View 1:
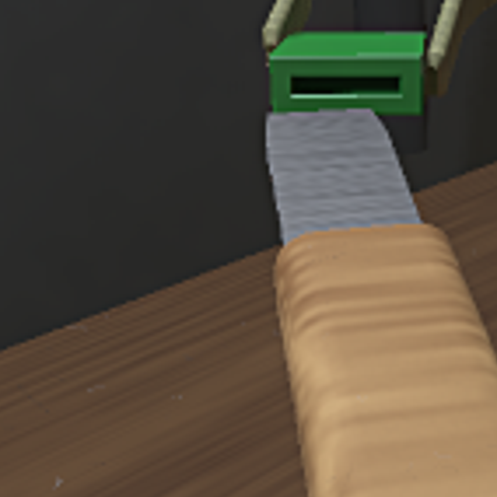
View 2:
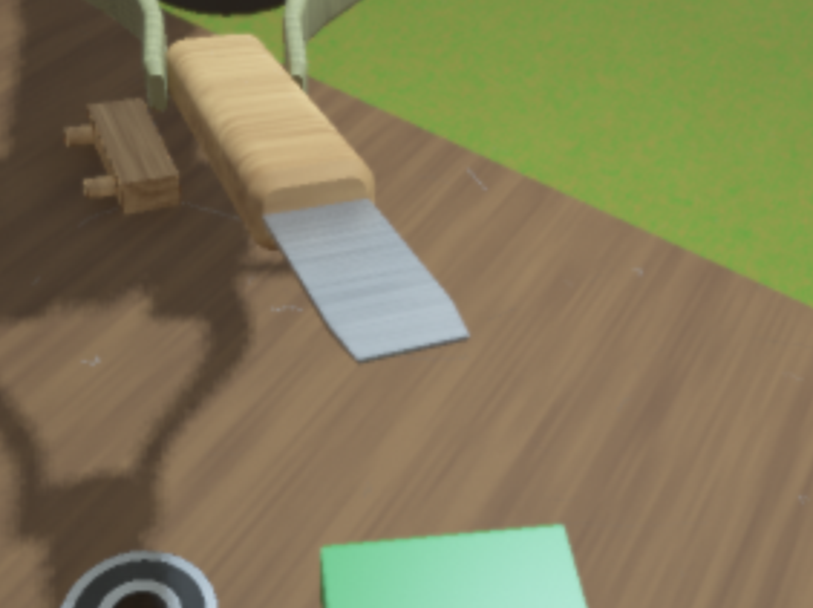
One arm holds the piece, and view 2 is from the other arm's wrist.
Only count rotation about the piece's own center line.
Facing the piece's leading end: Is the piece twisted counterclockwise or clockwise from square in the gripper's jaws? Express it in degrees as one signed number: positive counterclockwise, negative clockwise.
3
